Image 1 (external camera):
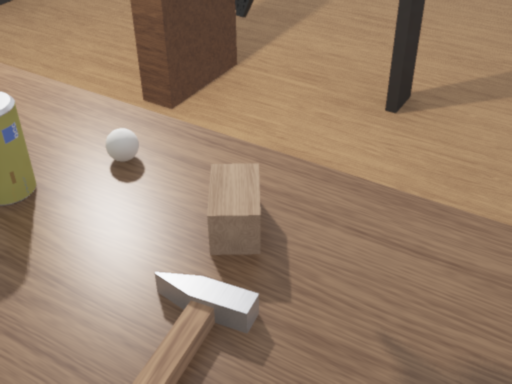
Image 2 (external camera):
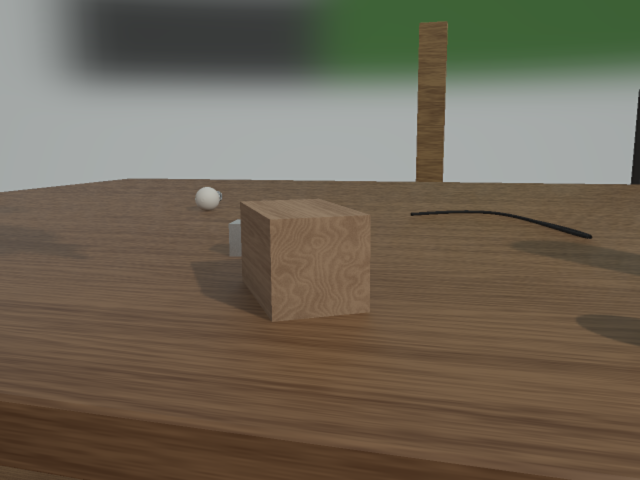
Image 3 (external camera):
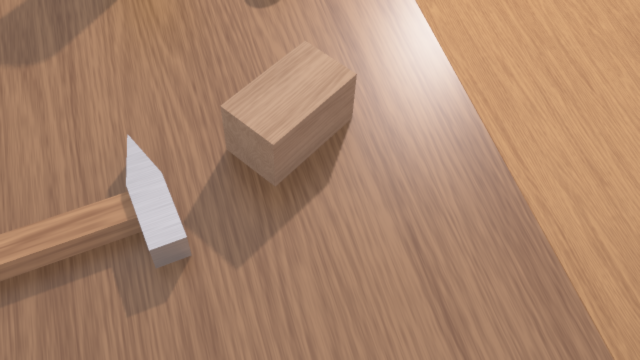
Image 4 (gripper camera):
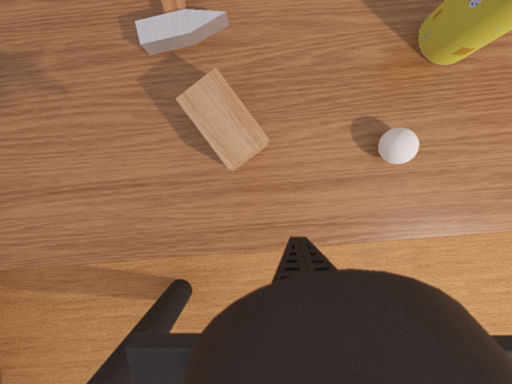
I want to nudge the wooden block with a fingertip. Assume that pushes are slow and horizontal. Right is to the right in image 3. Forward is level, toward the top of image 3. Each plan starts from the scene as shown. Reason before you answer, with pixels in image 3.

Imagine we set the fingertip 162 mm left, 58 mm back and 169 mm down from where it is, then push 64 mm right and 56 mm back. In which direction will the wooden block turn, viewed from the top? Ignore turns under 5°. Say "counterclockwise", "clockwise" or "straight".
Center of mass: [290, 112]
Path: [192, 85] to [269, 142]
Looking along the push, its line passes 36 mm right of the center of mass.
Pushing on the right turns it counterclockwise.
Answer: counterclockwise

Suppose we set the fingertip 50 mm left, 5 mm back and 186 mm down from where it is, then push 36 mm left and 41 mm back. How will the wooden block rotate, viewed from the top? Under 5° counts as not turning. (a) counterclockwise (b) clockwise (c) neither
Center of mass: [290, 112]
Path: [329, 55] to [287, 90]
Looking along the push, its line passes 24 mm right of the center of mass.
Pushing on the right turns it counterclockwise.
Answer: a

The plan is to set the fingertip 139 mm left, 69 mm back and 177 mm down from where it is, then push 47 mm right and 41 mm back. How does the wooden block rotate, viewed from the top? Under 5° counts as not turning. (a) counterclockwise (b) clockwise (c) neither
Center of mass: [290, 112]
Path: [221, 102] to [278, 144]
Looking along the push, its line passes 28 mm right of the center of mass.
Pushing on the right turns it counterclockwise.
Answer: a
